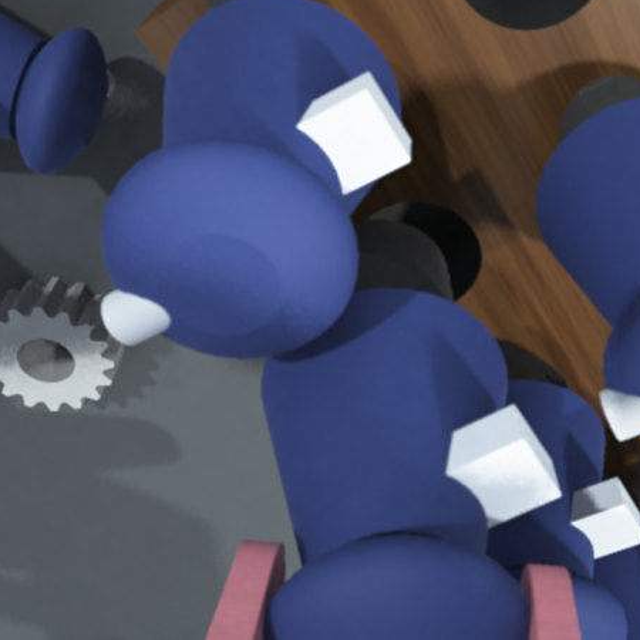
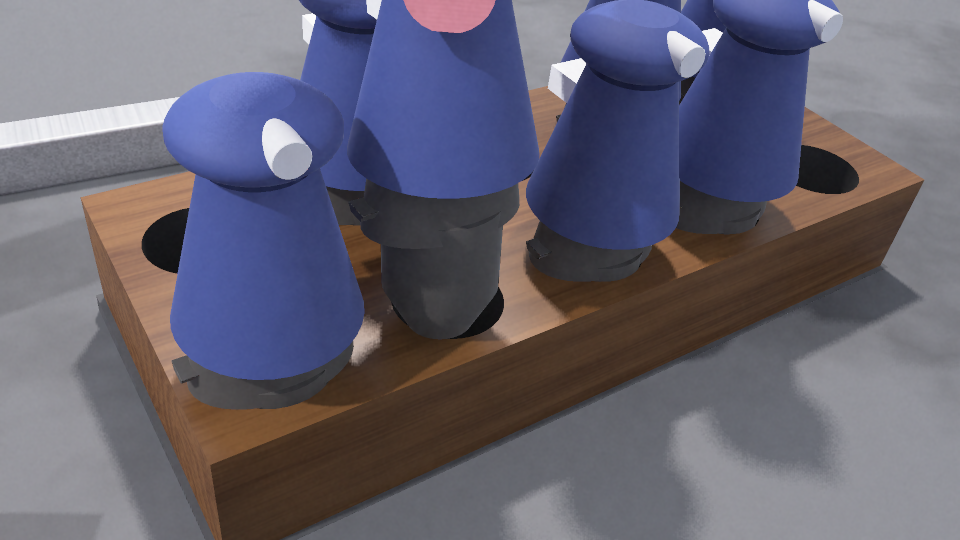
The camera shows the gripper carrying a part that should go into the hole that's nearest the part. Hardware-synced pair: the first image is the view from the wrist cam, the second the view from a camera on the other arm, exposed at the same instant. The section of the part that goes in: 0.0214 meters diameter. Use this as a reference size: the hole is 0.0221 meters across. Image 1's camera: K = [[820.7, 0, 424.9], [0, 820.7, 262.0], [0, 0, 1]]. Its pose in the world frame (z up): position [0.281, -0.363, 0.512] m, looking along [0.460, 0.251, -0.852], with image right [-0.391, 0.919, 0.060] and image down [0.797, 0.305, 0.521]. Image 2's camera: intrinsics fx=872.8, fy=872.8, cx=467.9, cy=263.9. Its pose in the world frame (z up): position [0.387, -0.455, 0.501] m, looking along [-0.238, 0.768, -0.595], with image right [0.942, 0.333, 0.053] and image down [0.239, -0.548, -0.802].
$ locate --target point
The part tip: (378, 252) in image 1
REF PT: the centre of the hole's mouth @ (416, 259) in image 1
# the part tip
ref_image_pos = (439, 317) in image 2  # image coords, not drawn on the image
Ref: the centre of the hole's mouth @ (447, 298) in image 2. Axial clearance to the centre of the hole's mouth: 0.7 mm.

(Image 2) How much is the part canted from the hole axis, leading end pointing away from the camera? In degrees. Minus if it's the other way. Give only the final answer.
-4.0
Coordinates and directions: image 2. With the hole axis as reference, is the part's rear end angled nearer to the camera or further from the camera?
Further
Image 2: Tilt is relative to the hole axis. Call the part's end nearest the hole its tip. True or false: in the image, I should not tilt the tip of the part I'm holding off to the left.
False
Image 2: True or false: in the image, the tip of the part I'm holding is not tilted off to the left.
True
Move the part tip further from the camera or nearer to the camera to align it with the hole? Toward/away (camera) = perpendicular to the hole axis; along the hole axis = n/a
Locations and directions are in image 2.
Further
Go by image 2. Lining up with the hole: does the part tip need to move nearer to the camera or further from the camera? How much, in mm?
6 mm further
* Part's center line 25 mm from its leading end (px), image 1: (383, 341)
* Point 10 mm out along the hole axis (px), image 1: (415, 294)
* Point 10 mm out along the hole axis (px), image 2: (451, 259)
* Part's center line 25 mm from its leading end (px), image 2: (442, 204)
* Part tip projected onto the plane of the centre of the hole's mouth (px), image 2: (439, 320)
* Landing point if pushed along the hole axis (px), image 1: (378, 250)
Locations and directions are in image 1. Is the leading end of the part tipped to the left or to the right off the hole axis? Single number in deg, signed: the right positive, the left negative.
-4.1
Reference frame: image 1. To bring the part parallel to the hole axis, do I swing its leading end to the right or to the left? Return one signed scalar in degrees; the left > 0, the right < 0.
-4.1
